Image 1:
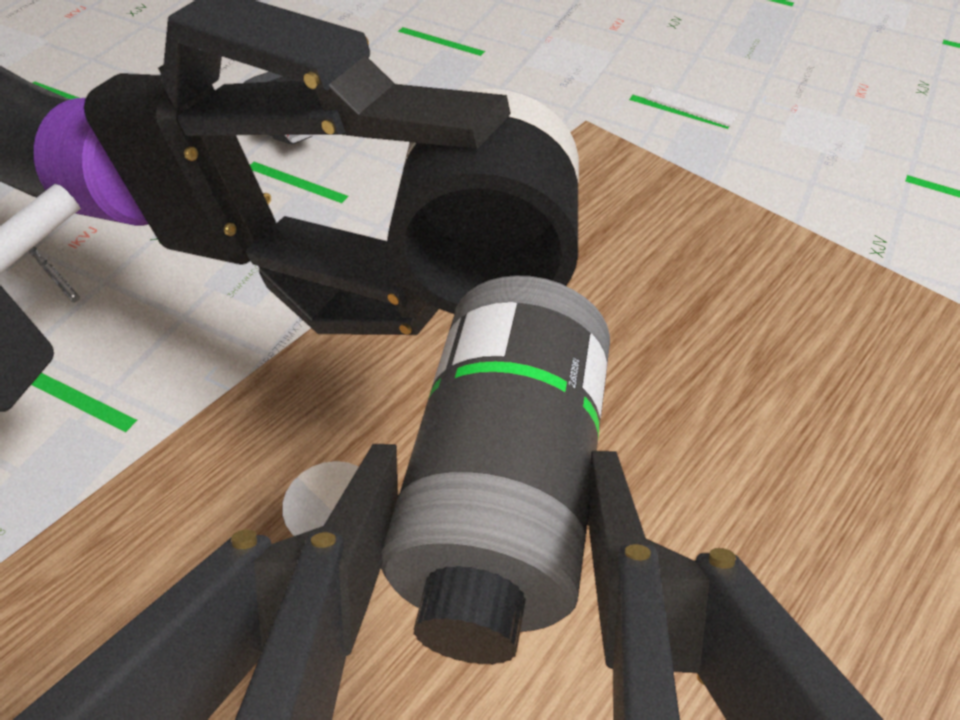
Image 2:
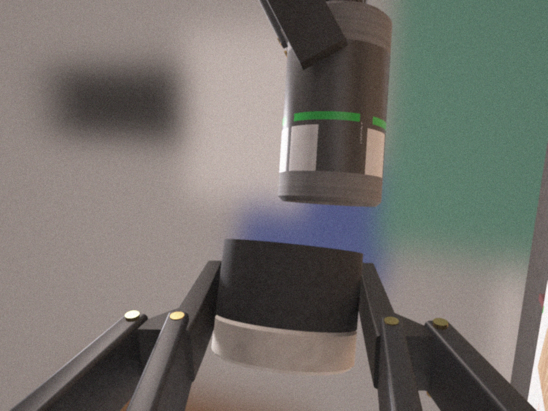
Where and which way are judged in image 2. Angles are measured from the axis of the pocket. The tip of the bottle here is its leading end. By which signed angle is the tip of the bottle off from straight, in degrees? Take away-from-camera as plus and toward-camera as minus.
+6°
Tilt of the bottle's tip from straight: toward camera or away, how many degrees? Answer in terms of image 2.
Away, 6°
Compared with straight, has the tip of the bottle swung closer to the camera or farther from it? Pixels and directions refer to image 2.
farther
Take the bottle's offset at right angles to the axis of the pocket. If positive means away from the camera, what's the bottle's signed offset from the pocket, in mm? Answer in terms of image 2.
+13.3 mm
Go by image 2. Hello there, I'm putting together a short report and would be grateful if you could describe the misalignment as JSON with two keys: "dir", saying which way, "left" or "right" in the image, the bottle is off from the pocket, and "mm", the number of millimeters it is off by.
{"dir": "right", "mm": 13.4}
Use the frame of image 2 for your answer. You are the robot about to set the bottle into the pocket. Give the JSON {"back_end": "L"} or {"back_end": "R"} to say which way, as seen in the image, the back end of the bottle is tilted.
{"back_end": "L"}
